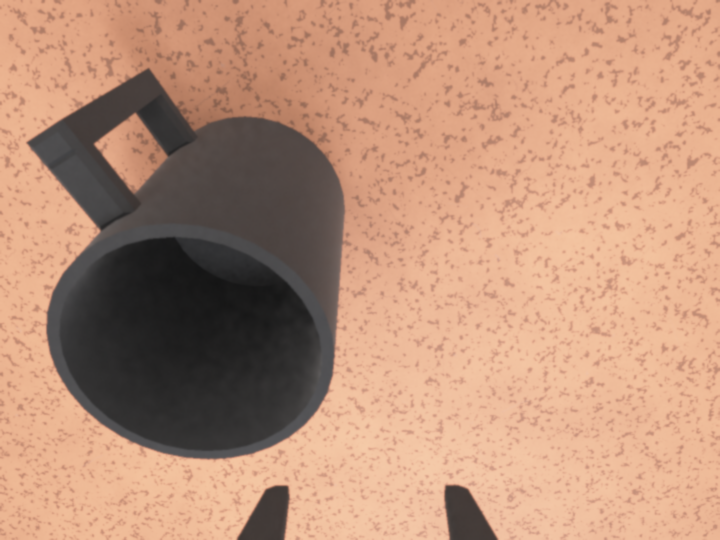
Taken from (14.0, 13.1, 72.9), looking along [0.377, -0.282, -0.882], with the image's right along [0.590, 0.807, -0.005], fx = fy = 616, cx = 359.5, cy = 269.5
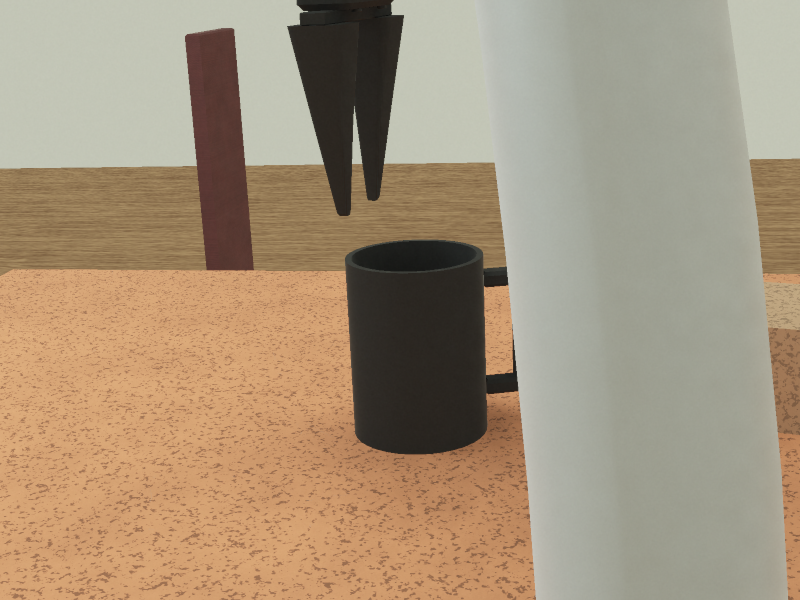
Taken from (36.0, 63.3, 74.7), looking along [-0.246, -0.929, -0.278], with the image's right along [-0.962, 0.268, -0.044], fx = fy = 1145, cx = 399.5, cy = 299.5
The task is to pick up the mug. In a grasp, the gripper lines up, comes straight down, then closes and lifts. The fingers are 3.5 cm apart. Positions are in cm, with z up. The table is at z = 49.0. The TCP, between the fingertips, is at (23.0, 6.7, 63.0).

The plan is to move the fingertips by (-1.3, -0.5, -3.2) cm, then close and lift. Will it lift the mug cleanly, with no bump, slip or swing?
No

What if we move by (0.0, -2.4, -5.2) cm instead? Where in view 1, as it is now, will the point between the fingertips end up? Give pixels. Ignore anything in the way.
(302, 393)

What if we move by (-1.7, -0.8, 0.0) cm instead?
(289, 461)

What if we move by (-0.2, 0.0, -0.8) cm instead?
(363, 460)
